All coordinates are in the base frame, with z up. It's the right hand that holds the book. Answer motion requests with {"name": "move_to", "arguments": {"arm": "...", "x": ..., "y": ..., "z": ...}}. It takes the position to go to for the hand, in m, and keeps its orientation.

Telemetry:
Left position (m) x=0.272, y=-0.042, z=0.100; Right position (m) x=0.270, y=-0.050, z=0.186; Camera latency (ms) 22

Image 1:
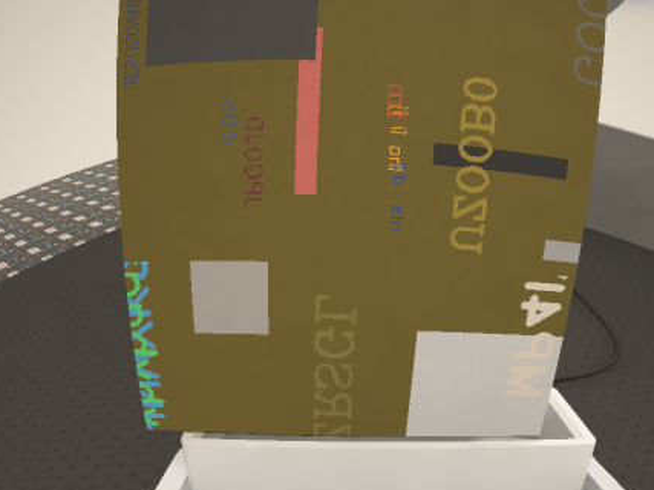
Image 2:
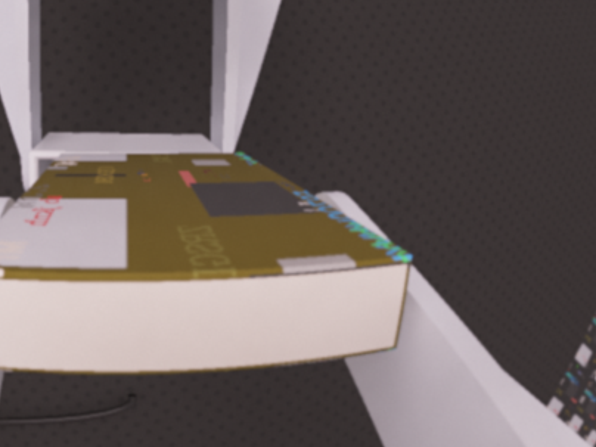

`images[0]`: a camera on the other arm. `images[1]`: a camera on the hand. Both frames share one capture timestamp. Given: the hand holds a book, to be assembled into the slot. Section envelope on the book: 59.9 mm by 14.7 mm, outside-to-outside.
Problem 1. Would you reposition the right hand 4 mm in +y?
{"name": "move_to", "arguments": {"arm": "right", "x": 0.270, "y": -0.046, "z": 0.186}}

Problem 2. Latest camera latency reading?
22 ms
